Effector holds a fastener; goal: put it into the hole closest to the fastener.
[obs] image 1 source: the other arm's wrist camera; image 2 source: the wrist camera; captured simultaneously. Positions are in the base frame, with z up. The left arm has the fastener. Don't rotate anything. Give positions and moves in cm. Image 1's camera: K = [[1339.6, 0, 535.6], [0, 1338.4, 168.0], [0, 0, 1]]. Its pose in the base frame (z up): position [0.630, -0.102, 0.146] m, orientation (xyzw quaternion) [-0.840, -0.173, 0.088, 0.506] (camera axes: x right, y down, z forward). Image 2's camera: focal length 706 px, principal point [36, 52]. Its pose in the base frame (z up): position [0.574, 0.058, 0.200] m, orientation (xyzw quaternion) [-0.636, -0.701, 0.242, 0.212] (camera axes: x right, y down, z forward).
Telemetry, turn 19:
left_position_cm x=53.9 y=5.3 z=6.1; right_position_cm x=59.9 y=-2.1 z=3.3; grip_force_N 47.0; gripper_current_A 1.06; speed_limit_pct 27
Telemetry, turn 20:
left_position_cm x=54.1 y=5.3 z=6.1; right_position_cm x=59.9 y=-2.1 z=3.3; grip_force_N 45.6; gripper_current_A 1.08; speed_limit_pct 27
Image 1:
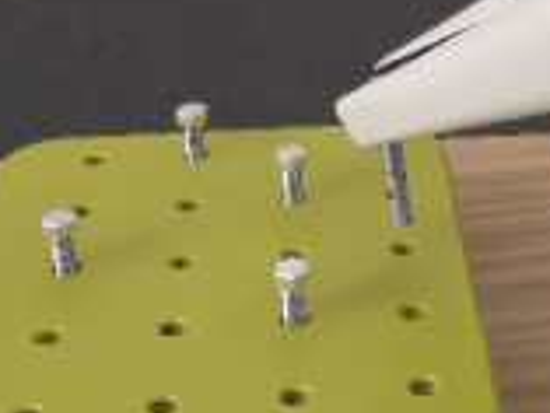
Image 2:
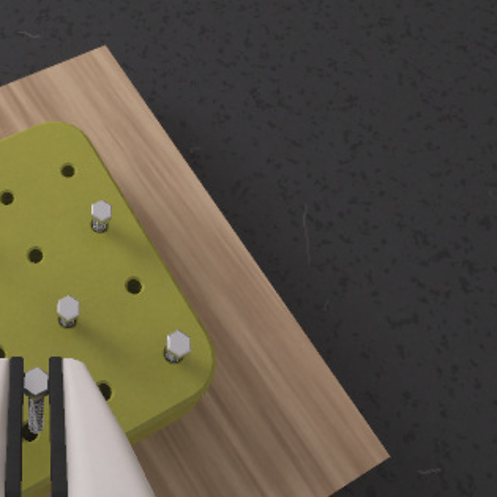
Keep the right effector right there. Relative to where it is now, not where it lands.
x=0.0 y=0.0 z=0.0
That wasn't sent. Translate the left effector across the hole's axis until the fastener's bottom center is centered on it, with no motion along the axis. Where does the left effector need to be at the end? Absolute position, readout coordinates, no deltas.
x=54.2 y=5.2 z=6.1
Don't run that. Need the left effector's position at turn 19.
x=53.9 y=5.3 z=6.1
